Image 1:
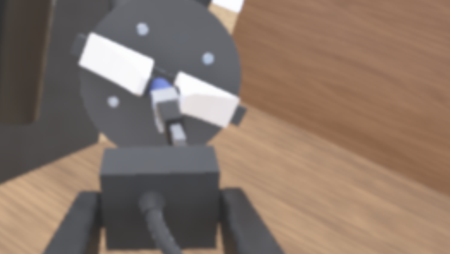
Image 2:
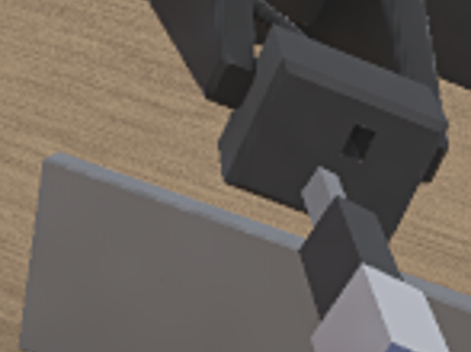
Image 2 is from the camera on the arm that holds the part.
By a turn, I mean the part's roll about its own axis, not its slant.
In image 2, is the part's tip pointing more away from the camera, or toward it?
Away

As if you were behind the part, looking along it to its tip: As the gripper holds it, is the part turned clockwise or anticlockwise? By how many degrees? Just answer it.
Clockwise, 32°

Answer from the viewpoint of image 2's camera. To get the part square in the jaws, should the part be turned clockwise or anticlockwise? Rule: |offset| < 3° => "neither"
Anticlockwise

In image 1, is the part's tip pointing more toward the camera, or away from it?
Toward
